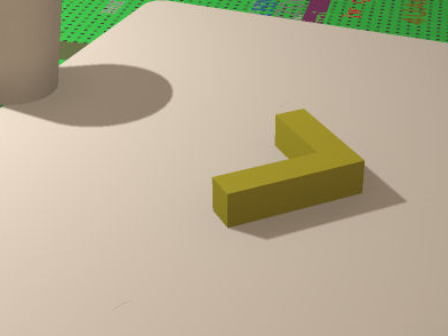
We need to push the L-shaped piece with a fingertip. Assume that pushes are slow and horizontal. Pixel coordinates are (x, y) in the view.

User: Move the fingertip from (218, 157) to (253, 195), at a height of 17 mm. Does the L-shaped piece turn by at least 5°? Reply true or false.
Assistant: true
